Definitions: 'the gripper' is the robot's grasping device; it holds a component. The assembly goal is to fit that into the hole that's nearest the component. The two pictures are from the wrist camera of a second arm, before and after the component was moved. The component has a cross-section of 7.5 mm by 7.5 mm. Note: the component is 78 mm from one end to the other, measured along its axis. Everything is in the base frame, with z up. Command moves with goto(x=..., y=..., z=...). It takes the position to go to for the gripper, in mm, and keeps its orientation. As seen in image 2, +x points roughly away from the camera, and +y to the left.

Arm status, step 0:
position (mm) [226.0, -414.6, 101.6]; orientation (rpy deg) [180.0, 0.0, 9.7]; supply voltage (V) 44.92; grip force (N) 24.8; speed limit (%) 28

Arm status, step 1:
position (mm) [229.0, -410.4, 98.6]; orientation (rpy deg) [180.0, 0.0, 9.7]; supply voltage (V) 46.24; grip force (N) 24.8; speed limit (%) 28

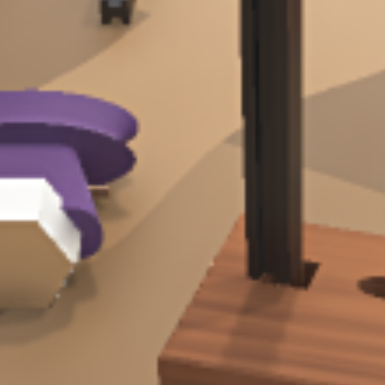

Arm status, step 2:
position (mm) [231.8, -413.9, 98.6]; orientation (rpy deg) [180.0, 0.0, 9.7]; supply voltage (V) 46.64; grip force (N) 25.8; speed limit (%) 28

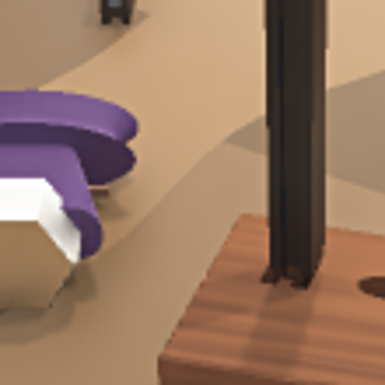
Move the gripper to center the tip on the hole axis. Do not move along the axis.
goto(x=232.9, y=-412.6, z=98.6)
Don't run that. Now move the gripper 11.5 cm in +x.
goto(x=346.8, y=-413.9, z=98.6)
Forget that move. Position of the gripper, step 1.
[229.0, -410.4, 98.6]
